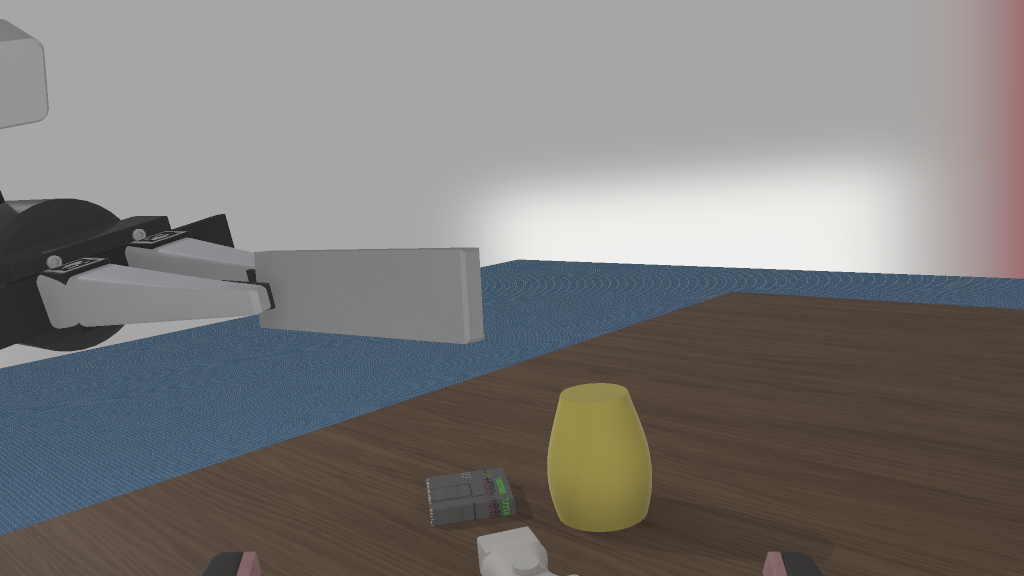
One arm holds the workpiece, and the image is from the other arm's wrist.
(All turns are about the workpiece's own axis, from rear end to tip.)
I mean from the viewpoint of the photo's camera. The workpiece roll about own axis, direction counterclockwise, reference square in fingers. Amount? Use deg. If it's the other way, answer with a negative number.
-14
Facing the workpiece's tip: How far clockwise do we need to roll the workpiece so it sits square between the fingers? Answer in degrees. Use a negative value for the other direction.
-14
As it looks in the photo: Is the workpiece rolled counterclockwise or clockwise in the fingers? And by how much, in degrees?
Clockwise, 14 degrees
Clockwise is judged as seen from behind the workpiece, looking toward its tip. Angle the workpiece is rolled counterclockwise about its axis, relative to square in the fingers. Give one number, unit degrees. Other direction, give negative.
14
